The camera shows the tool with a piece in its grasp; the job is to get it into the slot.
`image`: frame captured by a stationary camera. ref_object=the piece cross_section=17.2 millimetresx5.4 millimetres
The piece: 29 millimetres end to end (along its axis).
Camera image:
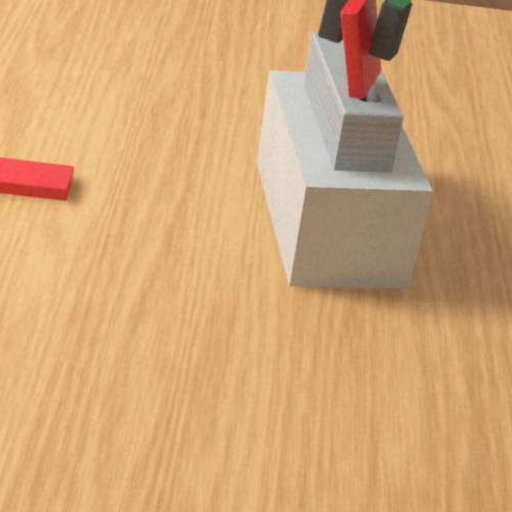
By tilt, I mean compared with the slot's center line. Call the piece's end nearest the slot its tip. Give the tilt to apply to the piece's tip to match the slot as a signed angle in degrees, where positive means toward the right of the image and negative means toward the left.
-14°
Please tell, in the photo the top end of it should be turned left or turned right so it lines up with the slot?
right
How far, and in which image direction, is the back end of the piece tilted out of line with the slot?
14° to the left
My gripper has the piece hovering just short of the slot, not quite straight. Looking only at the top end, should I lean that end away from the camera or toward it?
Away from the camera.
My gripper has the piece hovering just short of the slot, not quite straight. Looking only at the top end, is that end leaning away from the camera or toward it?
Toward the camera.
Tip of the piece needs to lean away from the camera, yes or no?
No
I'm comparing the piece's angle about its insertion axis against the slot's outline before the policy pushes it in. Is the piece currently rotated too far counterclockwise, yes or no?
No.
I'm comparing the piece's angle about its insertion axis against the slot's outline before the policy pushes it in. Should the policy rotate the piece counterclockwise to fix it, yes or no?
Yes.
